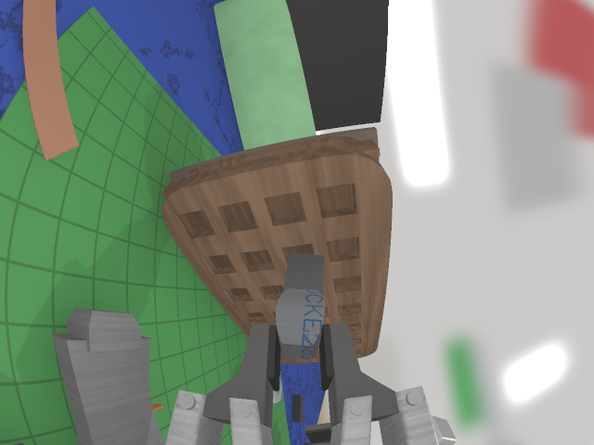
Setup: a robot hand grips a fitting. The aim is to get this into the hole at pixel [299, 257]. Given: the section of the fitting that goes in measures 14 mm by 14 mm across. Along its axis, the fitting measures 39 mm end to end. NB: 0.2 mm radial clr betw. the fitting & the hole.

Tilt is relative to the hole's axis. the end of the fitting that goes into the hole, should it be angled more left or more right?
left

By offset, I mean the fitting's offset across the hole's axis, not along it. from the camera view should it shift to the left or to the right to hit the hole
to the left

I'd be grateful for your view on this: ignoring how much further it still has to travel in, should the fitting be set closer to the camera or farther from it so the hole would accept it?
farther

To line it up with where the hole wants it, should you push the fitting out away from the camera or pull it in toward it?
Push out

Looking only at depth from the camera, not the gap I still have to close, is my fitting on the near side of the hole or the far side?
It's on the near side.

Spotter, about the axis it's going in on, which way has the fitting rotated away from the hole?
Clockwise
